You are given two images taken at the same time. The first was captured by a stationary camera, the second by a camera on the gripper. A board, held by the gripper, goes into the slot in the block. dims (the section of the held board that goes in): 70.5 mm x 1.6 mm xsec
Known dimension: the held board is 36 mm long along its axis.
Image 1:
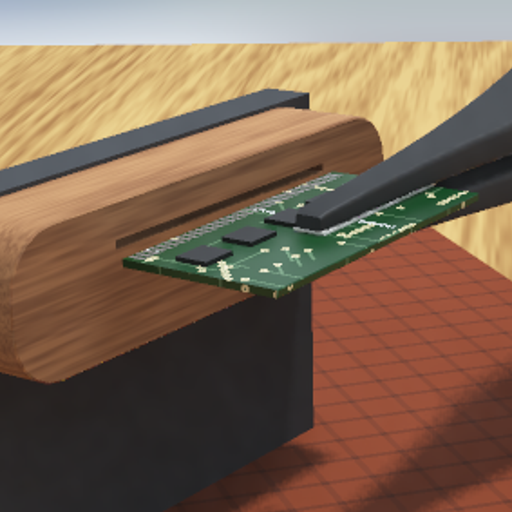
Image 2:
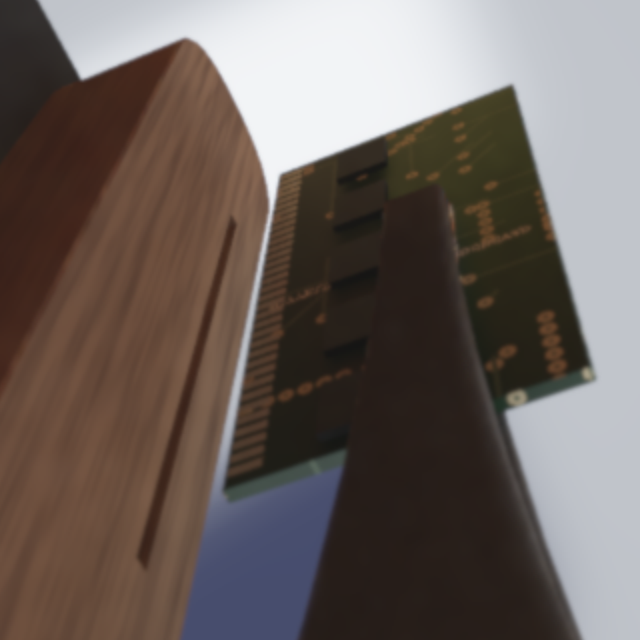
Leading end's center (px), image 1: (234, 215)
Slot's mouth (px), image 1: (226, 203)
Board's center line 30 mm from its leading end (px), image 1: (358, 237)
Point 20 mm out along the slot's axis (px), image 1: (306, 216)
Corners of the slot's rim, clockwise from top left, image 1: (119, 239), (320, 164), (320, 172), (119, 248)
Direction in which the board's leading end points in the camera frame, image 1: [-0.79, -0.22, 0.58]
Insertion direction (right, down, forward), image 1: [-0.79, -0.21, 0.58]
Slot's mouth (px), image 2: (198, 352)
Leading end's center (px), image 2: (258, 303)
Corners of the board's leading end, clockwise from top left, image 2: (277, 178), (282, 187), (229, 494), (222, 481)
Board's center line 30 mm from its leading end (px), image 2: (495, 216)
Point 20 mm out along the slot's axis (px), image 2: (358, 294)
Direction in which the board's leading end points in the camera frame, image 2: [-0.92, 0.34, 0.18]
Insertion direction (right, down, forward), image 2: [-0.92, 0.34, 0.18]
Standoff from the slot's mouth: 7.0 mm
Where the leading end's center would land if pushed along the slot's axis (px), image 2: (206, 322)
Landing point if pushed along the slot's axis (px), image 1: (207, 211)

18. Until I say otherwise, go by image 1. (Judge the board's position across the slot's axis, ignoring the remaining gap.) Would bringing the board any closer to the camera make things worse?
Yes

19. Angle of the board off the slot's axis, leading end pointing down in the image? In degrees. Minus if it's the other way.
0

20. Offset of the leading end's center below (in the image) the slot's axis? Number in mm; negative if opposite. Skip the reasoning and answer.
2.2

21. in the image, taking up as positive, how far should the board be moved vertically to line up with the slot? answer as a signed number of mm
+2.2 mm
